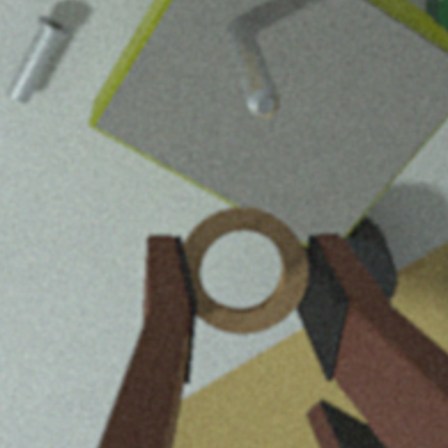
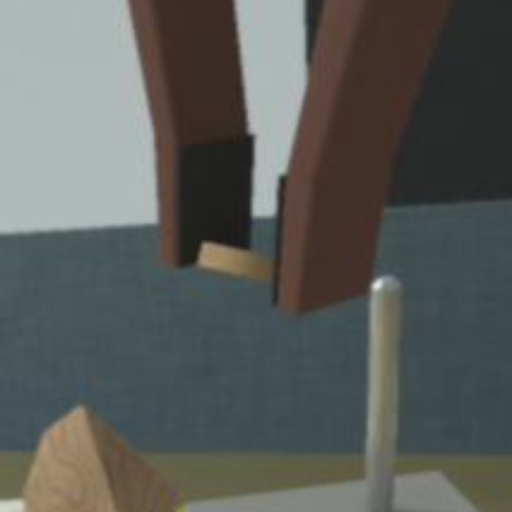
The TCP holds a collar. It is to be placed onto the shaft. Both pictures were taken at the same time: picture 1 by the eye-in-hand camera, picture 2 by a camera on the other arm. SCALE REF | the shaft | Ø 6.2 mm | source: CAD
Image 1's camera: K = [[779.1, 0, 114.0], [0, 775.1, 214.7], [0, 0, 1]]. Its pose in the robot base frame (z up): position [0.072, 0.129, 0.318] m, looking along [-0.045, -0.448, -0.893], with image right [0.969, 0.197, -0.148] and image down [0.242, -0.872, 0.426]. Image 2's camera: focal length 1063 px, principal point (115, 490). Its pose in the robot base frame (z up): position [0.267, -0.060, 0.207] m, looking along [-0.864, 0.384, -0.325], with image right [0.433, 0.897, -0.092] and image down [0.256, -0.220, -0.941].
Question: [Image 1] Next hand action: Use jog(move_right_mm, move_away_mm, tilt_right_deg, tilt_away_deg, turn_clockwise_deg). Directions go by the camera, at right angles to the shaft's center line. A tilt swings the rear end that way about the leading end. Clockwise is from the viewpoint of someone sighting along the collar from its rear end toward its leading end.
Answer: jog(12.0, -31.0, -7, 20, 0)
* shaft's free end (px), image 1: (265, 106)
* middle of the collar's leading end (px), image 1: (240, 268)
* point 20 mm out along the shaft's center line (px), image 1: (279, 148)
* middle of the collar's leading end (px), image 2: (262, 281)
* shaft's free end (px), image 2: (386, 278)
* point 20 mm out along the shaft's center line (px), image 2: (389, 180)
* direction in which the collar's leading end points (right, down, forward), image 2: [-0.23, 0.95, 0.22]
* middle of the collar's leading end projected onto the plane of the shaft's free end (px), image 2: (263, 313)
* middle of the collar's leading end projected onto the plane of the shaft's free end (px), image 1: (237, 252)
